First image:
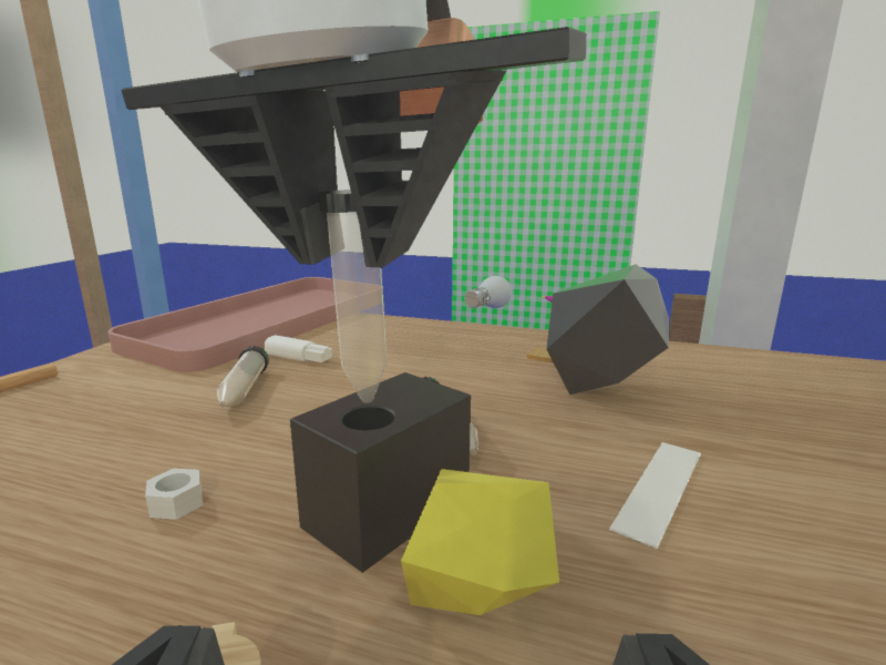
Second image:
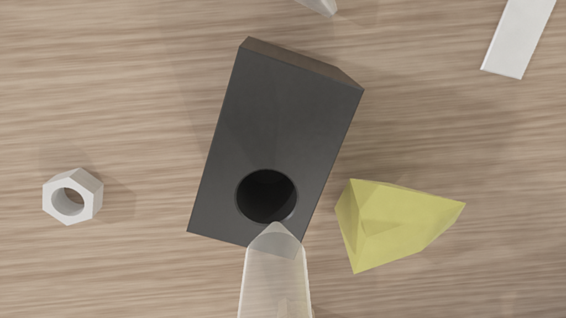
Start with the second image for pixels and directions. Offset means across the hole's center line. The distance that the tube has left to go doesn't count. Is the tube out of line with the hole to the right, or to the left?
right
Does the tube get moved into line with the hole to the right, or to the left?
left
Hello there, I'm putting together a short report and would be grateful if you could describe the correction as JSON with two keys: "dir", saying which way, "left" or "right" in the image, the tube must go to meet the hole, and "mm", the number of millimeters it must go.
{"dir": "left", "mm": 2.7}
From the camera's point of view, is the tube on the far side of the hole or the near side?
The far side
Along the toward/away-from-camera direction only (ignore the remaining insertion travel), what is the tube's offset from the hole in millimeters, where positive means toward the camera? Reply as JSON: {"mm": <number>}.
{"mm": -4.6}
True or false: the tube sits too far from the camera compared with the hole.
True
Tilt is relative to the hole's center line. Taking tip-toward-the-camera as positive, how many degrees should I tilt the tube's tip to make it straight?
-2 degrees
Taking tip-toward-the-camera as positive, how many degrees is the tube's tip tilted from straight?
2 degrees
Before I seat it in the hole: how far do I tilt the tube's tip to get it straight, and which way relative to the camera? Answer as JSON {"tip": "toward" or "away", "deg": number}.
{"tip": "away", "deg": 2}
